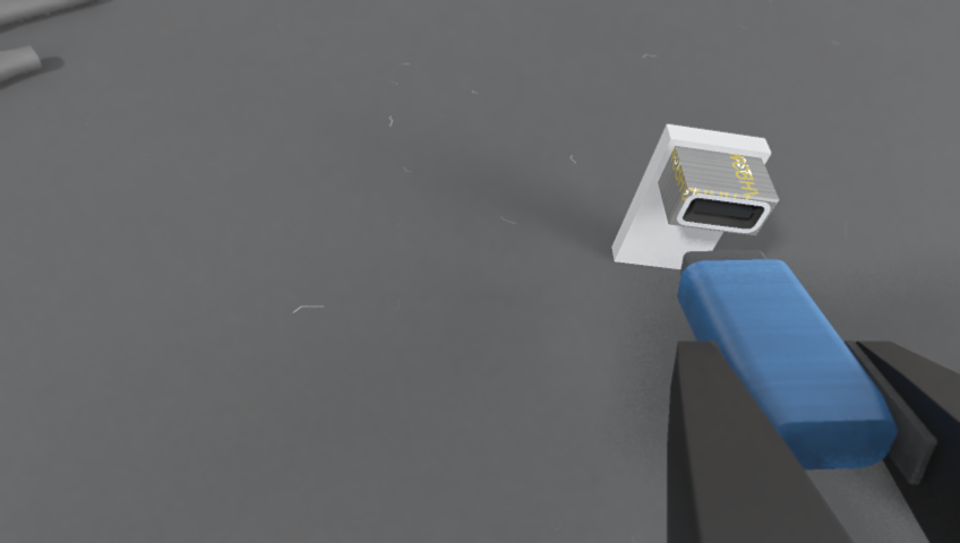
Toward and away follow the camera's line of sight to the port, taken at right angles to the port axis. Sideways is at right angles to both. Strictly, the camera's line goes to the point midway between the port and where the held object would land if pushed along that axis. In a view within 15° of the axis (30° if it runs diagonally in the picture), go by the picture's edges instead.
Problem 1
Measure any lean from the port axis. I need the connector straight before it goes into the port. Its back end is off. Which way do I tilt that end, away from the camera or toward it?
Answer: Away from the camera.

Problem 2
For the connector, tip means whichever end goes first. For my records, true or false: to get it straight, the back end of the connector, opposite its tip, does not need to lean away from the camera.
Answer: False

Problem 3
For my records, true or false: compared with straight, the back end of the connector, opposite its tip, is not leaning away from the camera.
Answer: True

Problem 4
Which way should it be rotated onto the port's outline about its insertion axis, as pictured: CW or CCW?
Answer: CW

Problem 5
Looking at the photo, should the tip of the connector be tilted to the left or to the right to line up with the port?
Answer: To the right.

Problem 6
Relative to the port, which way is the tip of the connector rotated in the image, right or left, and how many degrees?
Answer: Left, 8 degrees

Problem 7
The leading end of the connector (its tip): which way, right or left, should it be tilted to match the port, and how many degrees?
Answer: Right, 8°

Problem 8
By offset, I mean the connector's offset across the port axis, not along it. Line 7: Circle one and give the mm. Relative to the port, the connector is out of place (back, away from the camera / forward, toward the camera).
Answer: Back, away from the camera, 1.9 mm

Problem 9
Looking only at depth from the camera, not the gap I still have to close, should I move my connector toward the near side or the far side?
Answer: Toward the near side.

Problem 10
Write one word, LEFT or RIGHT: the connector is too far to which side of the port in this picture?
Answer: LEFT

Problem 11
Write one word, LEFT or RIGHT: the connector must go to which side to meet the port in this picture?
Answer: RIGHT
